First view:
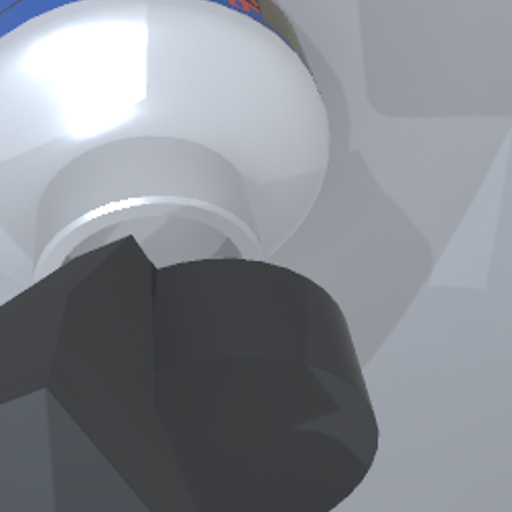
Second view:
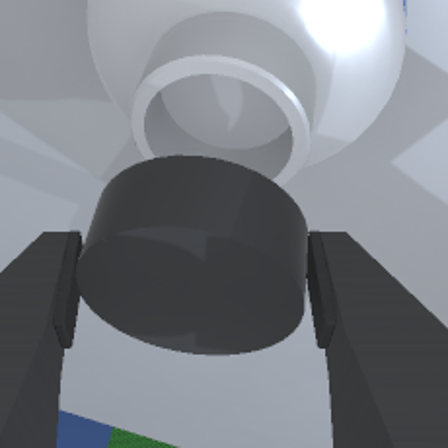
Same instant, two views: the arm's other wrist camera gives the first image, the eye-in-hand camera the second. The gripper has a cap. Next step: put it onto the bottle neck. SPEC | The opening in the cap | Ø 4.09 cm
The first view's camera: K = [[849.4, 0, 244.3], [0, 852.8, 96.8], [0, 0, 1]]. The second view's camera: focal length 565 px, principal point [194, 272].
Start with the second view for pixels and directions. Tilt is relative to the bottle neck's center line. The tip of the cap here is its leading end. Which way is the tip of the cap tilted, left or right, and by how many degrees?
Left, 3 degrees
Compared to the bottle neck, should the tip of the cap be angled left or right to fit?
Right.
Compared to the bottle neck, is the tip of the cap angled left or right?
Left.
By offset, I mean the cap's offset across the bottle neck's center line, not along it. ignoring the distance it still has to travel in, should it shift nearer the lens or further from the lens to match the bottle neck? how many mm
nearer the lens, 7.9 mm
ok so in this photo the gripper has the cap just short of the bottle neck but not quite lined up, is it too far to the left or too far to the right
too far to the right
